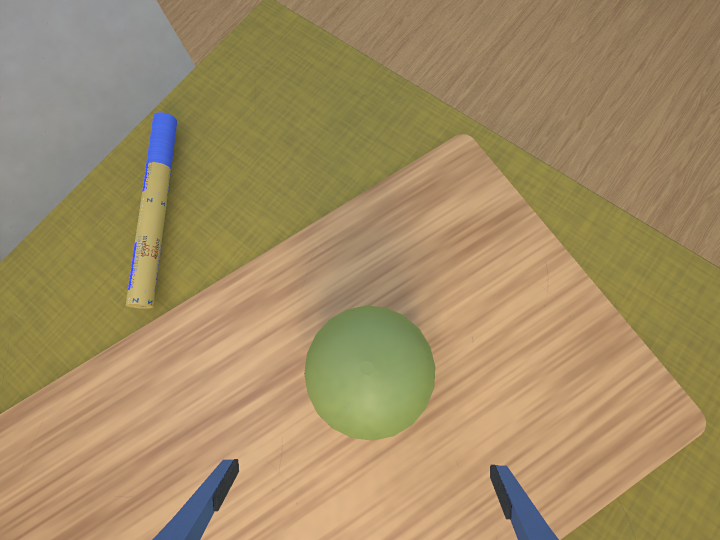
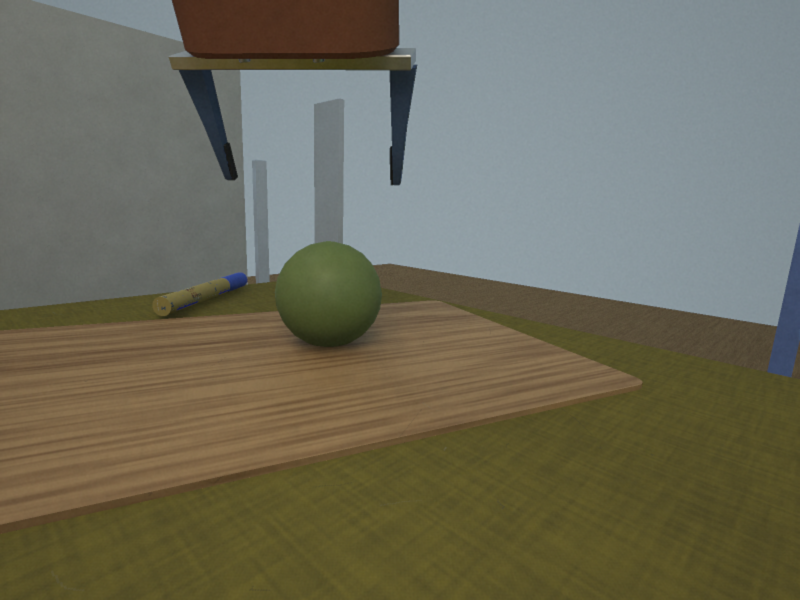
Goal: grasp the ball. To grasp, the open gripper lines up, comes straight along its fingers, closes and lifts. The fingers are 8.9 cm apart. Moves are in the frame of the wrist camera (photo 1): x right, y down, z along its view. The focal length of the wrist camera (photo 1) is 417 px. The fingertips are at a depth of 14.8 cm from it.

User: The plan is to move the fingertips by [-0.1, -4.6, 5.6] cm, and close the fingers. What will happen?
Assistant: The fingers miss it, and close on air.

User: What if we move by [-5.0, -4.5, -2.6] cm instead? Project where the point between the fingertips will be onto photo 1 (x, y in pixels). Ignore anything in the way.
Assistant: [192, 357]

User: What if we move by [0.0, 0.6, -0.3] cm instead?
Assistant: [362, 488]

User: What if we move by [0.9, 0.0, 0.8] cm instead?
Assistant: [386, 457]

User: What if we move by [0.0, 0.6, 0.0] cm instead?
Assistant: [362, 484]

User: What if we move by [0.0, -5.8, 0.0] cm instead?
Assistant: [362, 305]

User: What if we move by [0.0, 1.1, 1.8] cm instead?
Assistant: [362, 473]

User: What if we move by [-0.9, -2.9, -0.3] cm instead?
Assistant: [337, 388]

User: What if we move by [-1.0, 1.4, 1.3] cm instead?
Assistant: [336, 487]
